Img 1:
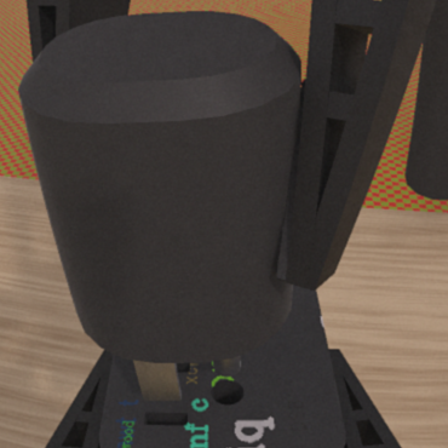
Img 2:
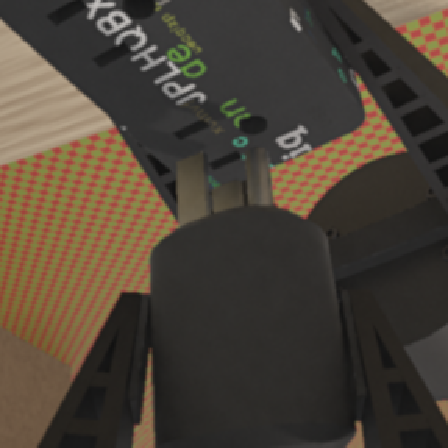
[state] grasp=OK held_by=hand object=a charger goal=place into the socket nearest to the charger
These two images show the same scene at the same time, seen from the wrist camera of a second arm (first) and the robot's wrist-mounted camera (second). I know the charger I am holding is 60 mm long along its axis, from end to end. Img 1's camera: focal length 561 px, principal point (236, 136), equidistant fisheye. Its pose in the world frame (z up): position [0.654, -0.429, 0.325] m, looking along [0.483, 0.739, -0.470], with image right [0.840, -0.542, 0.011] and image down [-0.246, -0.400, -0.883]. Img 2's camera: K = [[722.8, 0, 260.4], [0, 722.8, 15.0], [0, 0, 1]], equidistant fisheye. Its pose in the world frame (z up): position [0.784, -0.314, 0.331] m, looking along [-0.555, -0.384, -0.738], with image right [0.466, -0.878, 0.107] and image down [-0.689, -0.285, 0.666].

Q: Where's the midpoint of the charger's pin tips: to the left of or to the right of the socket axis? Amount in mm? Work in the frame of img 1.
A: 0 mm

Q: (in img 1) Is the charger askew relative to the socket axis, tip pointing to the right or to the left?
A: right

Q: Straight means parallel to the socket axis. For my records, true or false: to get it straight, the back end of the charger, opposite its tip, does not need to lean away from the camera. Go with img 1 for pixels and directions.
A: False

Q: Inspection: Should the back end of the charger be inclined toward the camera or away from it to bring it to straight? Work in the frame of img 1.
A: The back end should be inclined 4° away from the camera.
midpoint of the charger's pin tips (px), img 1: (193, 368)
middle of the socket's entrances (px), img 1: (195, 392)
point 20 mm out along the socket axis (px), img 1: (191, 317)
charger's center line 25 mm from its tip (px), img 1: (180, 268)
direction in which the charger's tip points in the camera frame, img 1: [0.03, 0.87, 0.50]
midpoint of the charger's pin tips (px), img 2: (230, 162)
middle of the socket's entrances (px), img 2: (229, 136)
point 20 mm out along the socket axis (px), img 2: (235, 216)
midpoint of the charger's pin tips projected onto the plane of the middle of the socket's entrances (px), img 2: (228, 136)
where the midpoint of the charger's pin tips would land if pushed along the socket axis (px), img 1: (195, 392)
